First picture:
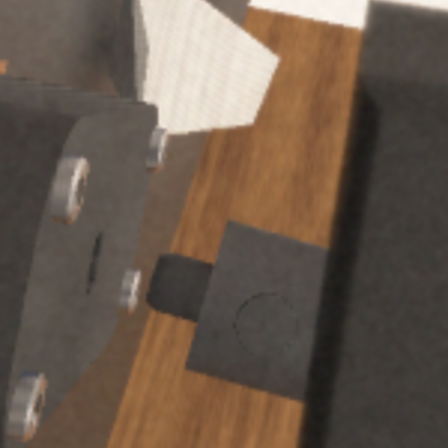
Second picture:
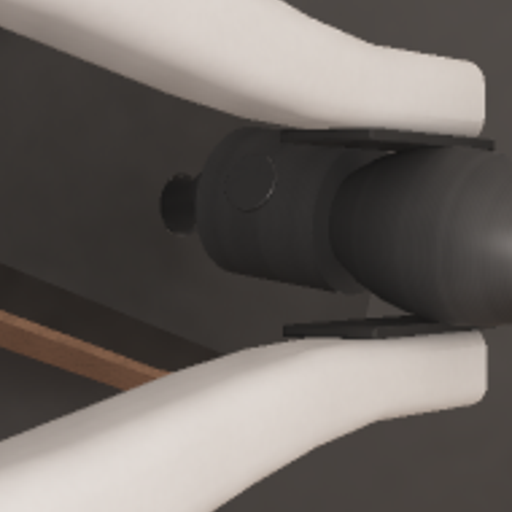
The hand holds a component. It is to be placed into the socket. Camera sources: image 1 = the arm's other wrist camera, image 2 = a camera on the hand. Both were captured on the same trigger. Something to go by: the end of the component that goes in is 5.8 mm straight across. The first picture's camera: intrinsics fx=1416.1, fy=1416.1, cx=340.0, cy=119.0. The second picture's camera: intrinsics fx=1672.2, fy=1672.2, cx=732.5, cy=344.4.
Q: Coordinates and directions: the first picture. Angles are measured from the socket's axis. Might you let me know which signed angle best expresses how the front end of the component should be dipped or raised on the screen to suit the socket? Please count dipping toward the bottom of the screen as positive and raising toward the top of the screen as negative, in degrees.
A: +5°
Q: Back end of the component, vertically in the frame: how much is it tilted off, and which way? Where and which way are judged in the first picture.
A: 5°, down
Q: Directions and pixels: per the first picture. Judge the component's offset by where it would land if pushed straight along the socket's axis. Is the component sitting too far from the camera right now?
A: No
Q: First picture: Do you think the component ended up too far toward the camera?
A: Yes
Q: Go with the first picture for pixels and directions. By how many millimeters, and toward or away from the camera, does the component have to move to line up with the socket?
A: 4 mm away from the camera.
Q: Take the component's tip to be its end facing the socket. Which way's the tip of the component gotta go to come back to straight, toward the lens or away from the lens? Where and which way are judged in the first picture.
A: Away
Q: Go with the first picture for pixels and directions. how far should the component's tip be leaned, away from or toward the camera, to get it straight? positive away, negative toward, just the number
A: +3°
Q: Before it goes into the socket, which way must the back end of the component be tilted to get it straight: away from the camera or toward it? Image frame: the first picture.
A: The back end must be tilted 3° toward the camera.
